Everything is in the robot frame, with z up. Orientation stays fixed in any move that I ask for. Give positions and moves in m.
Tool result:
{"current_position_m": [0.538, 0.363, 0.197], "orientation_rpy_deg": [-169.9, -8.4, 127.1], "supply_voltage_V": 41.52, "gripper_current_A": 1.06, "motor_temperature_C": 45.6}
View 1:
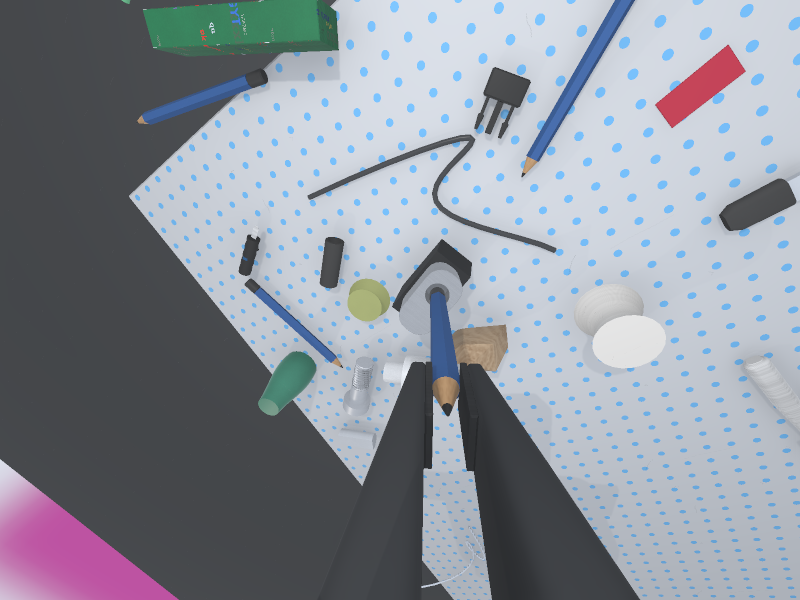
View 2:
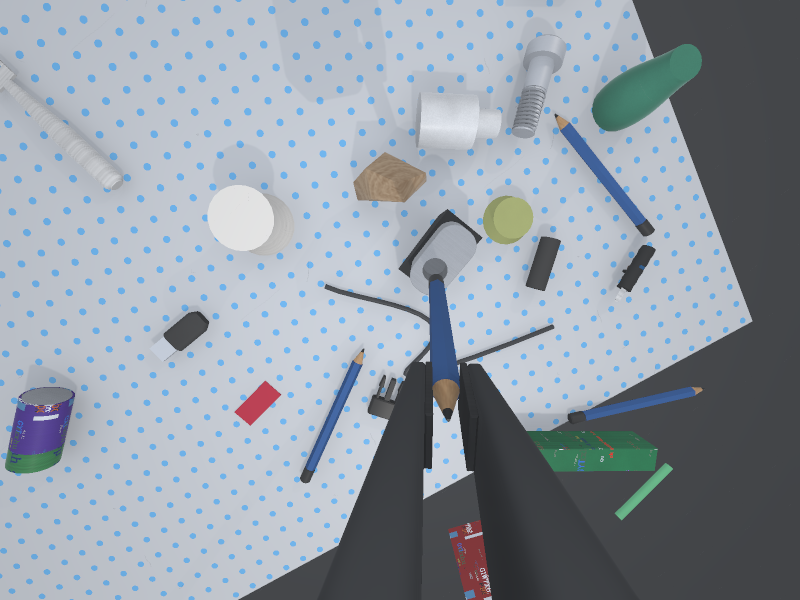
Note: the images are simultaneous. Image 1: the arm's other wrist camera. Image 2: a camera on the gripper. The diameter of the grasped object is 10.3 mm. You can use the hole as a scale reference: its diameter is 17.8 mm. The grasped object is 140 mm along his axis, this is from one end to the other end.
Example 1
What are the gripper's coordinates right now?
[0.538, 0.363, 0.197]
